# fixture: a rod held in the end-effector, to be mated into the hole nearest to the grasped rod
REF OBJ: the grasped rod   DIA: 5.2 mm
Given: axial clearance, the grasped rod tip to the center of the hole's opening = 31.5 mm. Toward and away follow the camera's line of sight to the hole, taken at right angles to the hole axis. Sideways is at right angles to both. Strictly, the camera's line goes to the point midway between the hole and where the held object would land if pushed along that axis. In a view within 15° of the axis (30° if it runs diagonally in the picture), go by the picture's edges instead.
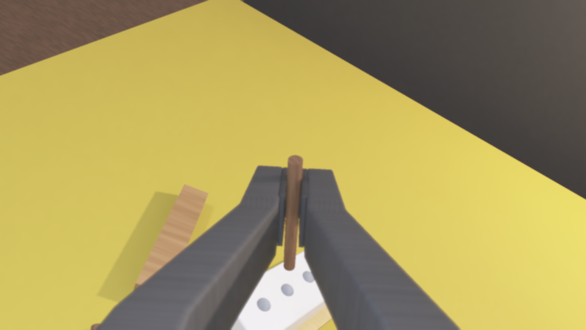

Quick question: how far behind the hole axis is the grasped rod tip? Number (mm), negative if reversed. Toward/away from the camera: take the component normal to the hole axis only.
0.4

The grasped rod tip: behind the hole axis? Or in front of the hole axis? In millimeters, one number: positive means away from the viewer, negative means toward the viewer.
0.4

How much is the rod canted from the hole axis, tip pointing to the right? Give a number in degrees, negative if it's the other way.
18

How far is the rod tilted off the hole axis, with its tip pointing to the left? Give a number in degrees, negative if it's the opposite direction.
-18

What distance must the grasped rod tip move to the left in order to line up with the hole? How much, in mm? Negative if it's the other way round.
-0.7

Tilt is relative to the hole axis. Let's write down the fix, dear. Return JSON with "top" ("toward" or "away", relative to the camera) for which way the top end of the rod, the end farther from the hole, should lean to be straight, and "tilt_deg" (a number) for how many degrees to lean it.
{"top": "away", "tilt_deg": 11}

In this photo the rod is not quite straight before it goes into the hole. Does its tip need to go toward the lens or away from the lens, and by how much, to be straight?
Toward the lens, 11°
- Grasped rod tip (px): (289, 266)
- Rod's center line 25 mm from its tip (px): (291, 227)
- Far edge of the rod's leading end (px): (292, 261)
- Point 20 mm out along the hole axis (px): (279, 282)
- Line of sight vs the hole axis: 35°
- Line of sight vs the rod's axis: 36°
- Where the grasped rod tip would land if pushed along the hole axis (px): (263, 303)
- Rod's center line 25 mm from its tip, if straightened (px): (314, 230)
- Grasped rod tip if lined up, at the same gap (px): (290, 267)
